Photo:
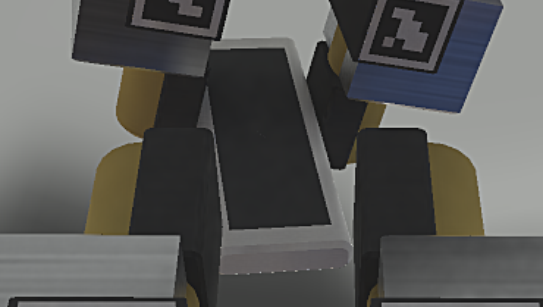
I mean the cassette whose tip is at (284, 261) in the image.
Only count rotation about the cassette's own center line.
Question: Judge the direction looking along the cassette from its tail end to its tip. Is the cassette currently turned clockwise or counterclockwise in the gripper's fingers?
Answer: clockwise

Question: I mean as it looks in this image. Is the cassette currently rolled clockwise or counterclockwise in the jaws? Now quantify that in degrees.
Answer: counterclockwise, 12°

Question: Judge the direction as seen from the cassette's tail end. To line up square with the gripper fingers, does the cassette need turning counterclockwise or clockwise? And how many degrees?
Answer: counterclockwise, 12°

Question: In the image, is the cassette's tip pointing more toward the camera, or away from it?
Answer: toward

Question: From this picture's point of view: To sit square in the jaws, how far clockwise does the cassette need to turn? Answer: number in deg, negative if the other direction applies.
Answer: 12
